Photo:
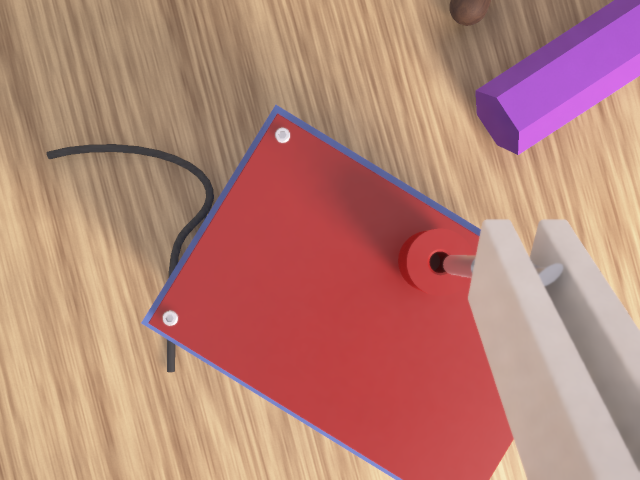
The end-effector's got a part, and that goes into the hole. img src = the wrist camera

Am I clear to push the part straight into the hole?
Yes. It's lined up and straight, so slide it straight in.
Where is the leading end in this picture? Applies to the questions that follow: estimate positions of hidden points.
[452, 264]
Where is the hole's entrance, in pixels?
[440, 262]
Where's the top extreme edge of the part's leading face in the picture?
[452, 256]
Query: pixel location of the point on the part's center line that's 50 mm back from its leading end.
[516, 271]
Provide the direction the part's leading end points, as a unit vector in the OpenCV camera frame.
[0.00, 0.02, 1.00]
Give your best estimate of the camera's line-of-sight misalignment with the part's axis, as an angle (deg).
13.2°
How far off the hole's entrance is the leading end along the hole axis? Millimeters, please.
Unclear when looking along the axis: about 0 to 17 mm. A side view would help.
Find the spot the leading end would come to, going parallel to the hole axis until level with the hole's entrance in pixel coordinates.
[441, 263]
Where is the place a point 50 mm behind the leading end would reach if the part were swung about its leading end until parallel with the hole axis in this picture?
[516, 270]
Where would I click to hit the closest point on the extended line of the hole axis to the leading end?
[452, 263]
